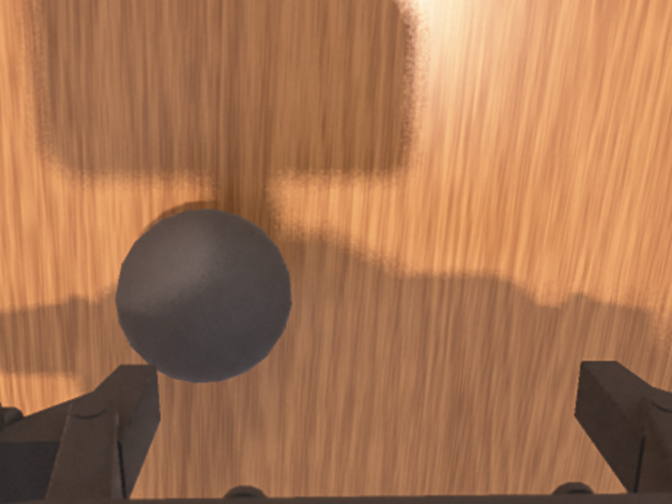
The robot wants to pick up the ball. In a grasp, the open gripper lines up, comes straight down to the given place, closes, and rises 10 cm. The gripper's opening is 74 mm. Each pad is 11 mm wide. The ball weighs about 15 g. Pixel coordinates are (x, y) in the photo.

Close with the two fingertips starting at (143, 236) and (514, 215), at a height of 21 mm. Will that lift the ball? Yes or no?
No
